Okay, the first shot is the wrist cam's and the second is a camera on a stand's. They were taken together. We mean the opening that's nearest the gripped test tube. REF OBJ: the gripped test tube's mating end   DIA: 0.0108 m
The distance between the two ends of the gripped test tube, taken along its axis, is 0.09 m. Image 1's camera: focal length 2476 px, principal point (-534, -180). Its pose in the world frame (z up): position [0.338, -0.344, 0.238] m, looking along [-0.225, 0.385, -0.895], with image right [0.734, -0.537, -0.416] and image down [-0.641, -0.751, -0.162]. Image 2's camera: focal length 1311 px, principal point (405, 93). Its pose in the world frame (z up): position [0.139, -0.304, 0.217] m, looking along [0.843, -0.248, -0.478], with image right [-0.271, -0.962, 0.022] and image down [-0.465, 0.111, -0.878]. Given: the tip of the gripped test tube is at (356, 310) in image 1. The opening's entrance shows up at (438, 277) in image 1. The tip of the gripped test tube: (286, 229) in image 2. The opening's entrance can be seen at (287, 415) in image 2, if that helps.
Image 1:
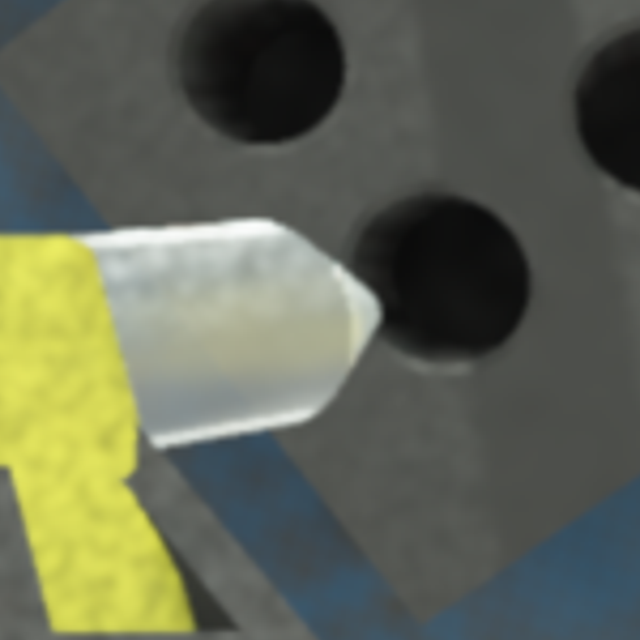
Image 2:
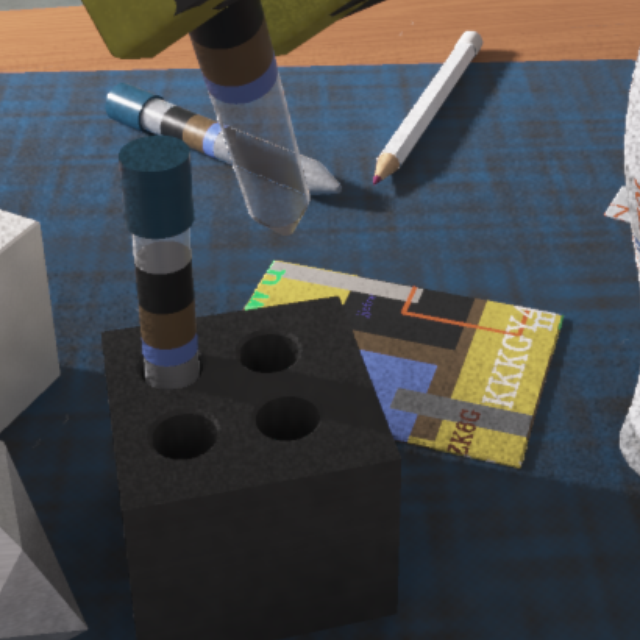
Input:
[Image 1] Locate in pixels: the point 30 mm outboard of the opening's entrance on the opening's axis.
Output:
(407, 279)
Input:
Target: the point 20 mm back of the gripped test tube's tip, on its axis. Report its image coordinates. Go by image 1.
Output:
(150, 337)
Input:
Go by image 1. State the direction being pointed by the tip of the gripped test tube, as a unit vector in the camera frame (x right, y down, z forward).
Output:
[0.76, 0.06, 0.64]
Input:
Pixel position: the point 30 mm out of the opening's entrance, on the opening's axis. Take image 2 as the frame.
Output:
(284, 289)
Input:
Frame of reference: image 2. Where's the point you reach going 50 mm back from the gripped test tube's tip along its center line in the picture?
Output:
(234, 51)
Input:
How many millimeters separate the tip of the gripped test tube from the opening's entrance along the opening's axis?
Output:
44.7 mm
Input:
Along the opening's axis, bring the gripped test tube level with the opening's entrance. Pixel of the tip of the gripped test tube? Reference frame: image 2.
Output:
(291, 423)
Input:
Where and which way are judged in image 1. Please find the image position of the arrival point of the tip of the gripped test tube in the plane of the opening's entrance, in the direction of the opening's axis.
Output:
(414, 301)
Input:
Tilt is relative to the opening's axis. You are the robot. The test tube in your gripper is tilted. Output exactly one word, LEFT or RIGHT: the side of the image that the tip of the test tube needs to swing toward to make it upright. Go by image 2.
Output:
LEFT
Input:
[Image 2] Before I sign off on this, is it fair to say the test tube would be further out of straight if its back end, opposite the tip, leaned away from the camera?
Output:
No
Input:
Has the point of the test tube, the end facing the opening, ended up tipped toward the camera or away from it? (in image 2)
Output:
Away from it
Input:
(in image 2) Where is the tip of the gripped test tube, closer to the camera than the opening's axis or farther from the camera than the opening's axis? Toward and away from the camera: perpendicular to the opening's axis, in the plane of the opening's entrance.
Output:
Closer
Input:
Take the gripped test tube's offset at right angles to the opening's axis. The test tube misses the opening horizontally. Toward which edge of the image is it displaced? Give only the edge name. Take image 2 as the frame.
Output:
right
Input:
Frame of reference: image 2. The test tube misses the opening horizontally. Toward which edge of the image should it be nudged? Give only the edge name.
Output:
left
